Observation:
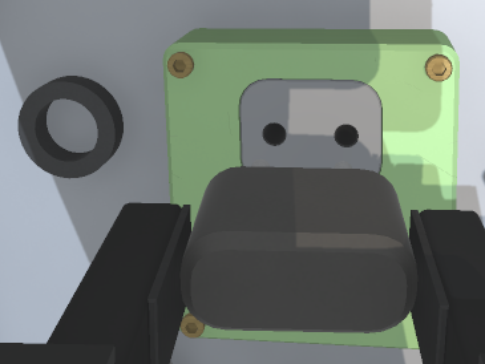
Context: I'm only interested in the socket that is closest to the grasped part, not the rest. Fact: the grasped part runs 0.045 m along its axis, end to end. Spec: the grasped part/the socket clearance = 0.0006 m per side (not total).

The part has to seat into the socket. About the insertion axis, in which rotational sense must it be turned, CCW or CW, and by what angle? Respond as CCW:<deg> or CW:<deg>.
CCW:2

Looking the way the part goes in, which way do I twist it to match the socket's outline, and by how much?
Counterclockwise, 2°

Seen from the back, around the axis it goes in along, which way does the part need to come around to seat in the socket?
Counterclockwise

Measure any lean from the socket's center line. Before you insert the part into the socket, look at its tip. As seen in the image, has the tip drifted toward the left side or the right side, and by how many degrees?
The left side, 6 degrees
